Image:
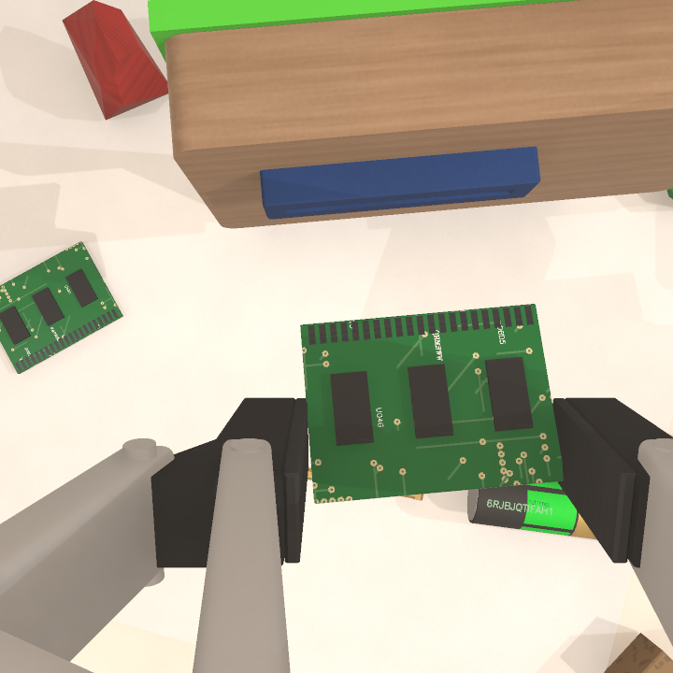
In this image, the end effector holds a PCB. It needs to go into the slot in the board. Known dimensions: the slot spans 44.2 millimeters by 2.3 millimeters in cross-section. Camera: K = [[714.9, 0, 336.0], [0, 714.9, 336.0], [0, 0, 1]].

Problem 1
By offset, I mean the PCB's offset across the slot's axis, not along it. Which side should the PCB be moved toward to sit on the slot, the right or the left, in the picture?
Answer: left
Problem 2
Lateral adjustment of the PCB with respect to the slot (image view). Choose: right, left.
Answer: Left
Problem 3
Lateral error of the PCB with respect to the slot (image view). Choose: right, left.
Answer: Right
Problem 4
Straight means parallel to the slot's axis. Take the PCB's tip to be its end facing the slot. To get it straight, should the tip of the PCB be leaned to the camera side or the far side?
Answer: Lean it 11° to the camera side.
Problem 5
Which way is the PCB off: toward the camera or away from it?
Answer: Toward the camera, 8.1 mm.
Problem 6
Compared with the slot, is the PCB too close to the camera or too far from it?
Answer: Too close
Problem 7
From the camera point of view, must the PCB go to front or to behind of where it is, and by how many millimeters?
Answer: To behind, 8.1 mm
